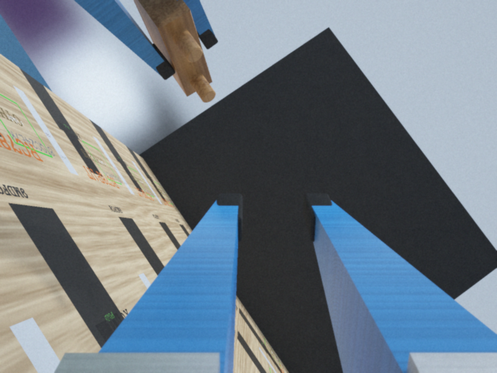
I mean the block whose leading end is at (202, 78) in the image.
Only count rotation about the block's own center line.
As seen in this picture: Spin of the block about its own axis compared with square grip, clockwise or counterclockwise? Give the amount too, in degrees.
11 deg clockwise
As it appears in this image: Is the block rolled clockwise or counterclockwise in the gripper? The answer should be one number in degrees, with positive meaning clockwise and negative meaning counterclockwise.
11
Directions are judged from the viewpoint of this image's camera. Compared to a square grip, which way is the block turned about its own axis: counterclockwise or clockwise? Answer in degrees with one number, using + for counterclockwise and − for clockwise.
-11
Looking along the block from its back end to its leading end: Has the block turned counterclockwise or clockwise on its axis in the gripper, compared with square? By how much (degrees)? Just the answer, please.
11 deg counterclockwise
